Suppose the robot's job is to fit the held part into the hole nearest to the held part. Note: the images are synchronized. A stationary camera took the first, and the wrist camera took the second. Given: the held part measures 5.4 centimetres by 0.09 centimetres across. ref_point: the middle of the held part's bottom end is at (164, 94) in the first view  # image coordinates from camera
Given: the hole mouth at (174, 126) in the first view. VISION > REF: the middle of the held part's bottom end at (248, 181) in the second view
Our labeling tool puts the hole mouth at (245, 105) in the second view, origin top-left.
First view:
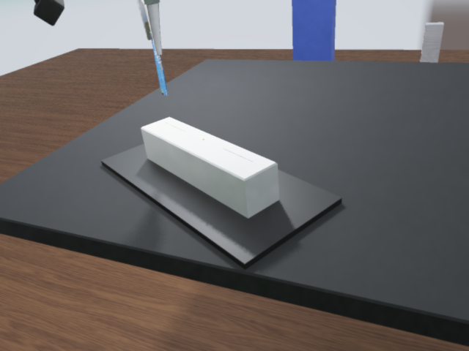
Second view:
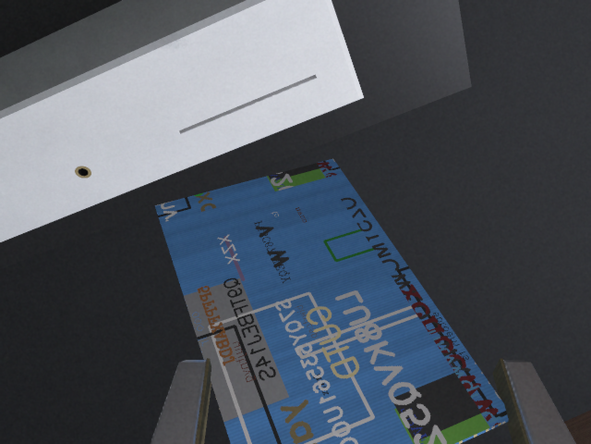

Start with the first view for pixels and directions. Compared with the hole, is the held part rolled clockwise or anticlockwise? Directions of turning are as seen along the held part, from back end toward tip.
clockwise

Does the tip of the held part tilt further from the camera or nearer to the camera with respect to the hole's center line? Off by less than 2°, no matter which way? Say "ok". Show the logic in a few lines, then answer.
If it were straight, the held part would be seen about 73° from end-on
It's seen about 88° from end-on
Its back end leans 88 - 73 = 15° further from the camera, so its tip points nearer to the camera
Answer: nearer

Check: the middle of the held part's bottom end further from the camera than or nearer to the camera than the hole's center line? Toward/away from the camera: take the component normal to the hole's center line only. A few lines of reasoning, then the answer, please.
The first view: tip at (164, 94), hole at (174, 126)
The second view: tip at (248, 181), hole at (245, 105)
Let g be the gap along the axis, d the offset away from the first view's camera, and s the offset to the right in the first view
s ≈ -6.0 mm
In the first view it looks 44.9 mm out along the axis: 0.93 g + 0.37 d = 44.9
In the second view it looks -1.8 mm across the axis (right is positive): 0.99 d - 0.17 s = -1.8
Solving: g = 49.4 mm, d = -2.8 mm
Answer: nearer

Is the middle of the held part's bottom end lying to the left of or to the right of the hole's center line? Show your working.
Tip at (164, 94), hole at (174, 126)
Gap along the axis ≈ 49.6 mm
Pushed straight in, it lands at (170, 128)
Its miss has a component of 4.2 px to the left
Scale that way ≈ 0.7 px/mm
Offset = 4.2 / 0.7 = 6.0 mm
Answer: left
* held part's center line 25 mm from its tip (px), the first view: (161, 76)
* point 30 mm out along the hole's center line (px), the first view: (171, 107)
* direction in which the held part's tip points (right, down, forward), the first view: [0.14, 0.95, 0.26]
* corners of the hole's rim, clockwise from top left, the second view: (180, 130), (312, 75), (313, 78), (182, 132)
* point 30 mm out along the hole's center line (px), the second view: (251, 156)
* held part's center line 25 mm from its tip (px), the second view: (279, 242)
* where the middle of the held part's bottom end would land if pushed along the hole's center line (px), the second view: (238, 90)
